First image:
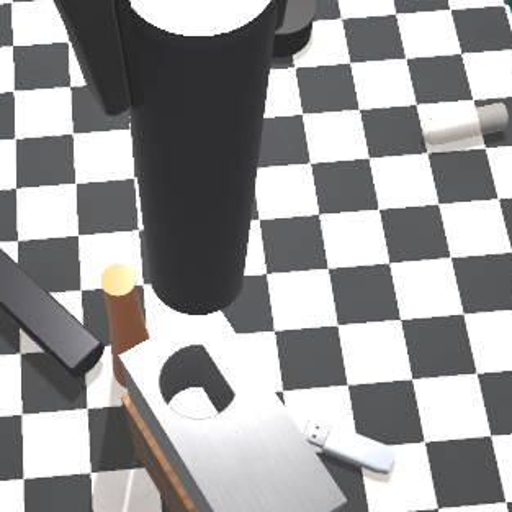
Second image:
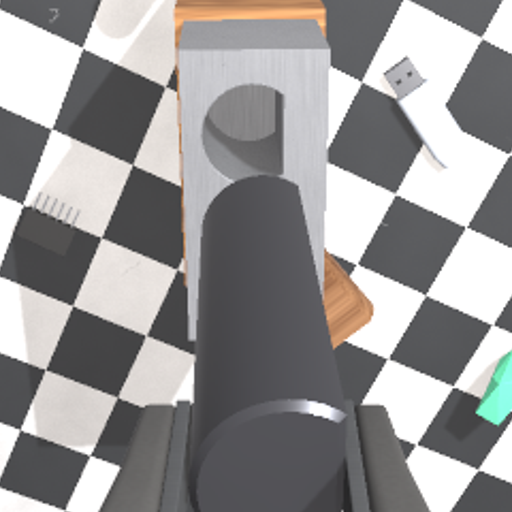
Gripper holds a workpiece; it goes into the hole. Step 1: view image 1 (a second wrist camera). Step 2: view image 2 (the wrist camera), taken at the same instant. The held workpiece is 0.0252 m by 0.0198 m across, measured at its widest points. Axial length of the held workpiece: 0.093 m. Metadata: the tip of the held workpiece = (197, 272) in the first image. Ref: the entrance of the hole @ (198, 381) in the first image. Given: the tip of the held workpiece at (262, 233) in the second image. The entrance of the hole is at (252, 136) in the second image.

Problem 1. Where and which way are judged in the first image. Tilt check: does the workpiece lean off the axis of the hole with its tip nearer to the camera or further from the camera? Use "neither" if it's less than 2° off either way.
neither

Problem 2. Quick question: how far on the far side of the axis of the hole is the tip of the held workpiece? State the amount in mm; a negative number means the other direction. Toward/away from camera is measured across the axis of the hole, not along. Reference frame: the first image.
1.0
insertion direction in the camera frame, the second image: [-0.04, -0.48, 0.88]

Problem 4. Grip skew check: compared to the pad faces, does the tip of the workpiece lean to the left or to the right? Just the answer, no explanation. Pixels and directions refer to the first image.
left
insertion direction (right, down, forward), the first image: [0.01, 0.32, 0.95]
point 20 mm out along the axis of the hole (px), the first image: (198, 360)

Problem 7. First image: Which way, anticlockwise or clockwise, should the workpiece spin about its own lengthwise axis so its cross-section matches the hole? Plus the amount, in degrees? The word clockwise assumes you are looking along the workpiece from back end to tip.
0°
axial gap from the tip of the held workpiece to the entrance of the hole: 79.7 mm
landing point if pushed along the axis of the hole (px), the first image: (196, 378)
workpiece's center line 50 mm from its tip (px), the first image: (198, 153)
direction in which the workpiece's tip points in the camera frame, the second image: [-0.04, -0.48, 0.88]
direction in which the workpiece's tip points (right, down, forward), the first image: [0.01, 0.32, 0.95]
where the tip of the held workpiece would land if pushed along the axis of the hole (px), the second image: (252, 131)

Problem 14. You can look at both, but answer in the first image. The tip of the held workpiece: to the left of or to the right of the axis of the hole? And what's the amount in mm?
left, 0.6 mm

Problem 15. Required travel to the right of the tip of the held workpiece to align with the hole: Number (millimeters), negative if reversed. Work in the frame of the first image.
0.6
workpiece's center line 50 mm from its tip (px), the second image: (273, 340)
